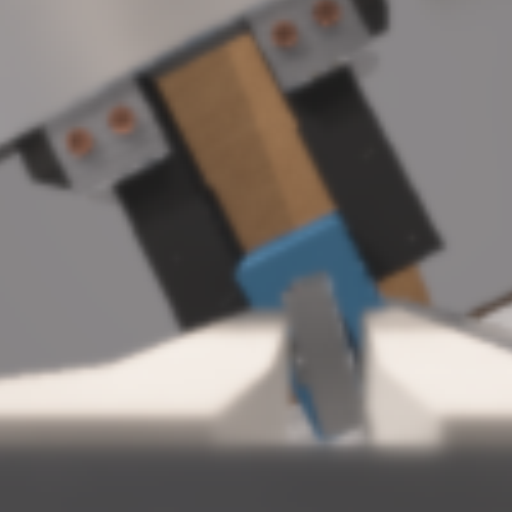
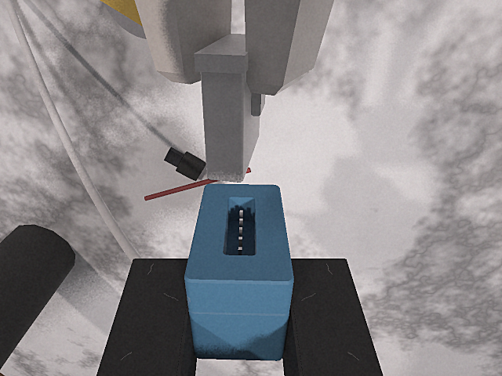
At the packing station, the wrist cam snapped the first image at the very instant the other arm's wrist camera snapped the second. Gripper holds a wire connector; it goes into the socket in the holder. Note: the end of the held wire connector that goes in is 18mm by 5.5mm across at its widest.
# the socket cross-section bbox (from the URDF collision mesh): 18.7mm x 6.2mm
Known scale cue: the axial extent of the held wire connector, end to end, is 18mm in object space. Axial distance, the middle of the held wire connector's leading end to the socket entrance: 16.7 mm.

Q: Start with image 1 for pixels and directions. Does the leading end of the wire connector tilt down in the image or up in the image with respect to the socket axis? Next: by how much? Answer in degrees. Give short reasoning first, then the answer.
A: Leading end at [326, 335]
10 mm back along its center line: [325, 348]
If it were straight, that would be at [325, 348]
The difference has a component of 0.0 px down in the image
At about 7.37 px/mm, that's 0.0 / 7.37 = 0.0 mm
Its rear end leans asin(0.0 / 10) = 0° that way
=> 0°

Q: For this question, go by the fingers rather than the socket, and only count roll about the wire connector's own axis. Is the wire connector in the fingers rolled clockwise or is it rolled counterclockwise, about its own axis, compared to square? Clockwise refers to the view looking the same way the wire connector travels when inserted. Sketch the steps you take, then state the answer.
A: Across its leading end, its midline runs from [307, 340] to [344, 329]
Square in the fingers, that would run from [306, 335] to [345, 335]
So it's rolled about 17° counterclockwise
=> Counterclockwise

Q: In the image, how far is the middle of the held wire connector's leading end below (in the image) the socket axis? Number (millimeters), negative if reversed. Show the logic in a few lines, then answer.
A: Leading end at [326, 335], socket at [329, 332]
Gap along the axis ≈ 16.7 mm
Pushed straight in, it lands at [327, 316]
Its miss has a component of 16.4 px up in the image
Scale that way ≈ 6.33 px/mm
Offset = 16.4 / 6.33 = 2.6 mm
=> -2.6

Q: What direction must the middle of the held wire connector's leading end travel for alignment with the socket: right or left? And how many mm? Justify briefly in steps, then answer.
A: Leading end at [326, 335], socket at [329, 332]
Gap along the axis ≈ 16.7 mm
Pushed straight in, it lands at [327, 316]
Its miss has a component of 2.4 px left
Scale that way ≈ 6.31 px/mm
Offset = 2.4 / 6.31 = 0.4 mm
=> Right, 0.4 mm

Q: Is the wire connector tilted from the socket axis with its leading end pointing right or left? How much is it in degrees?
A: 0°

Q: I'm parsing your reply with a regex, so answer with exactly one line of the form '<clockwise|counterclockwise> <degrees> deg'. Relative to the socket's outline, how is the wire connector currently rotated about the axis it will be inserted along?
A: clockwise 9 deg

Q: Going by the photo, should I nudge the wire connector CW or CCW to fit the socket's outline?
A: Nudge it 9° CCW.

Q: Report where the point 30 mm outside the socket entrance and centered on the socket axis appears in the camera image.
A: [327, 372]

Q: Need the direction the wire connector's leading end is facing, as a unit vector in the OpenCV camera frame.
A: [0.01, 0.02, 1.00]

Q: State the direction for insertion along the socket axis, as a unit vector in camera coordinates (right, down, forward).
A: [0.01, 0.02, 1.00]

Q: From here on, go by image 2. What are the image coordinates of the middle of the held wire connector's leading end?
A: [236, 155]

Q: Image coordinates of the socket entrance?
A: [240, 222]

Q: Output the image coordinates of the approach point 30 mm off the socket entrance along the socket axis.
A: [241, 70]

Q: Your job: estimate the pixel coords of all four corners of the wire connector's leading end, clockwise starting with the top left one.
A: [231, 133], [259, 135], [242, 184], [206, 180]

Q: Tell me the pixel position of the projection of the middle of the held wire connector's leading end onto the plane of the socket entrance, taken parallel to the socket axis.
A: [236, 230]

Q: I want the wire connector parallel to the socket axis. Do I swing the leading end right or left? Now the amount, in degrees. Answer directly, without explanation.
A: 0°
